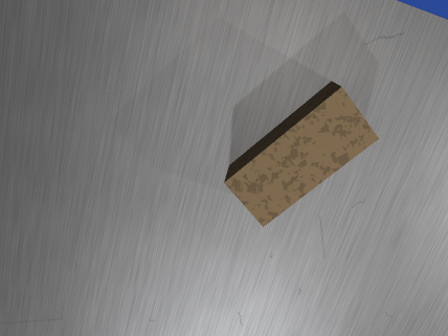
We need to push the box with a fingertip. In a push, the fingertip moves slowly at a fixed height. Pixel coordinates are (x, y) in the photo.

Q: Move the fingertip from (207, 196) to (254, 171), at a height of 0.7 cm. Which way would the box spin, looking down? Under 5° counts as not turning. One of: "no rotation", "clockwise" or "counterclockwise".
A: no rotation
